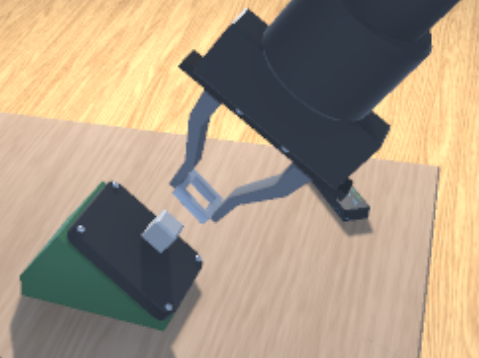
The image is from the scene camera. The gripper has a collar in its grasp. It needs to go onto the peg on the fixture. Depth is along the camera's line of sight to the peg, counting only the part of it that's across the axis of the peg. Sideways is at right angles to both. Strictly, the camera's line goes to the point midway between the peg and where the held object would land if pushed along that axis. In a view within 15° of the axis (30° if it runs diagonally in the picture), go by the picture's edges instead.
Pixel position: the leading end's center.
[194, 199]
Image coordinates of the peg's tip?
[171, 223]
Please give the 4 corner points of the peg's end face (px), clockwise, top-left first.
[166, 210], [182, 224], [175, 235], [159, 221]
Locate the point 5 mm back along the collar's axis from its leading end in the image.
[199, 195]
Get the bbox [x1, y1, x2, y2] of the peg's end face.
[159, 210, 182, 235]
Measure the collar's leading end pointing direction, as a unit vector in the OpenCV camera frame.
[-0.55, 0.49, 0.68]
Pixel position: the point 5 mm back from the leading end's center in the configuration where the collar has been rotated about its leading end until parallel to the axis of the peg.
[199, 194]
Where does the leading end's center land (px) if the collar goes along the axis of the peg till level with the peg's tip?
[176, 215]
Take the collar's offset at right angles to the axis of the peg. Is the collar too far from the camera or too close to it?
Too far from the camera, by 9.3 mm.
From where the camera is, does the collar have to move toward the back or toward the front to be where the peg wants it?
front
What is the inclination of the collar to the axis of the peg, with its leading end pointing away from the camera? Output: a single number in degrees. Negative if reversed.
-2
